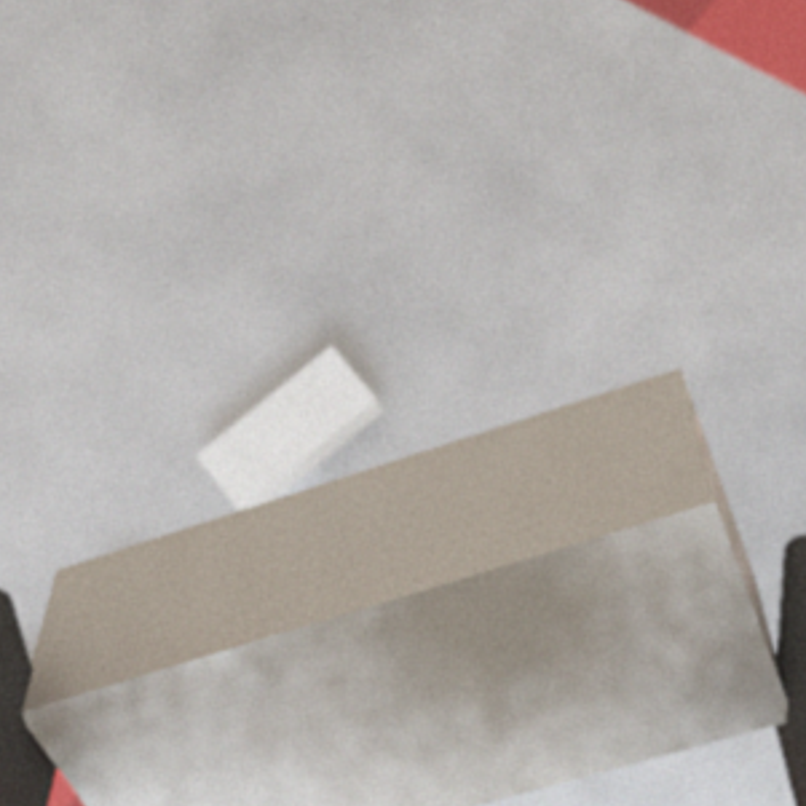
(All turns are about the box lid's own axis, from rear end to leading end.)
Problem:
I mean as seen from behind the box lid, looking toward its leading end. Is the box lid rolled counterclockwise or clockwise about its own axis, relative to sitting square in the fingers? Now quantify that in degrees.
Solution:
counterclockwise, 17°

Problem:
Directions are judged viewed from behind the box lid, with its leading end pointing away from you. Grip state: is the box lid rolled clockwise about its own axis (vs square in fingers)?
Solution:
no
